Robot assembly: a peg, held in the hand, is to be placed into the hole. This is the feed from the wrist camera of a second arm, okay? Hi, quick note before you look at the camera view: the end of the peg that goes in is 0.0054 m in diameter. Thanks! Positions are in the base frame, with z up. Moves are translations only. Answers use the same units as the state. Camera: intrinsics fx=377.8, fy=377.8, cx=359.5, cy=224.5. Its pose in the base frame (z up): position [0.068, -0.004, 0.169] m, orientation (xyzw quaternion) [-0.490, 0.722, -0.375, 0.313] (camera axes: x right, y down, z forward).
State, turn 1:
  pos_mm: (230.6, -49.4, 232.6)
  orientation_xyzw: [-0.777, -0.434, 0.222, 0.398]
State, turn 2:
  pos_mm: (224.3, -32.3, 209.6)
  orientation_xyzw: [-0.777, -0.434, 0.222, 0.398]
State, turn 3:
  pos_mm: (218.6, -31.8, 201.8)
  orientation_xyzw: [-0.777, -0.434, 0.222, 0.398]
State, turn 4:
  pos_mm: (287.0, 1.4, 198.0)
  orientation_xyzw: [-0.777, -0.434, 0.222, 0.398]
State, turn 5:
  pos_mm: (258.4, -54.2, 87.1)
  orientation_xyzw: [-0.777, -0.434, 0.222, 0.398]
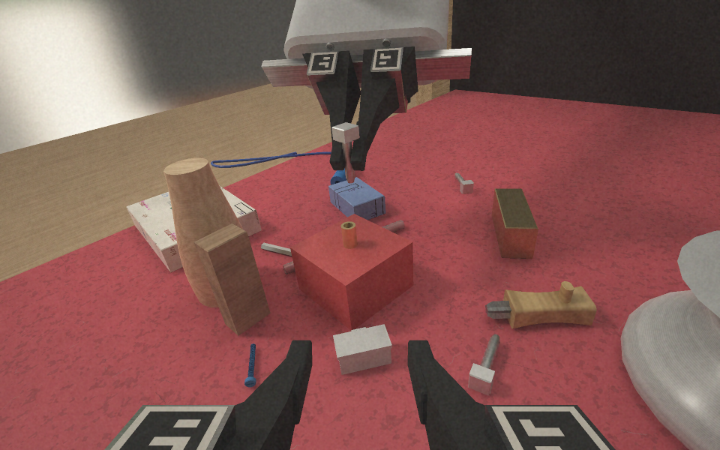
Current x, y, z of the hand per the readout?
(258.4, -54.2, 87.1)
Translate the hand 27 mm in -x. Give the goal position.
(231.4, -54.2, 87.1)
